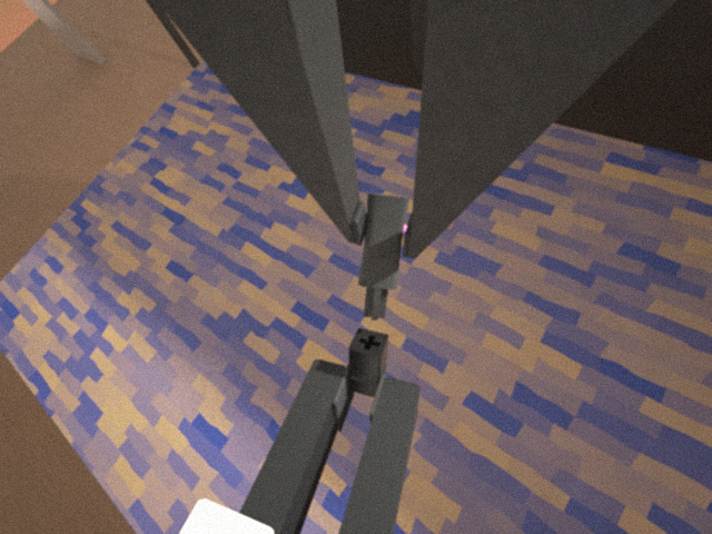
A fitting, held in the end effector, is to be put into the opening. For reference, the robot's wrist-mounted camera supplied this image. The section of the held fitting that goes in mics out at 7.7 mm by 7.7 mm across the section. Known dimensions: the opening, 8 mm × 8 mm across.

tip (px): (373, 316)
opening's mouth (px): (369, 341)
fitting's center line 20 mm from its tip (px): (380, 263)
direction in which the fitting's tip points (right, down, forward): [-0.09, 0.96, 0.26]
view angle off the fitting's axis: 68 degrees
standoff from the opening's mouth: 8.0 mm
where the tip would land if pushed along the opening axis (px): (373, 332)
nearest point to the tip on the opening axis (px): (369, 324)
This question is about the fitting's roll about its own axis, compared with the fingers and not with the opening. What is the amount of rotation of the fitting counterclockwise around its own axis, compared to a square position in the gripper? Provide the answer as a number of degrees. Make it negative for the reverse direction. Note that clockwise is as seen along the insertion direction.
16
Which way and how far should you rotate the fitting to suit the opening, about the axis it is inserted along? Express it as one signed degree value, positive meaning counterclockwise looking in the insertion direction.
-18°
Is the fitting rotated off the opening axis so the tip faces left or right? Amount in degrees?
5 degrees left
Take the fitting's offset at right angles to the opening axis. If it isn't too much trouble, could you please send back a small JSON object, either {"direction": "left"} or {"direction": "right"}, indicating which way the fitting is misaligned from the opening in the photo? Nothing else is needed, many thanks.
{"direction": "right"}
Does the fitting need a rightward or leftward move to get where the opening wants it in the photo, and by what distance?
Leftward, 1.5 mm
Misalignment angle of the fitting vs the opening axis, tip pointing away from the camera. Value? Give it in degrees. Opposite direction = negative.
-17
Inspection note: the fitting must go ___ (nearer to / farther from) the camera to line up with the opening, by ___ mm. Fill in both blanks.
Nearer to, 4.8 mm
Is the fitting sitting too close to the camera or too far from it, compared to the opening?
Too far
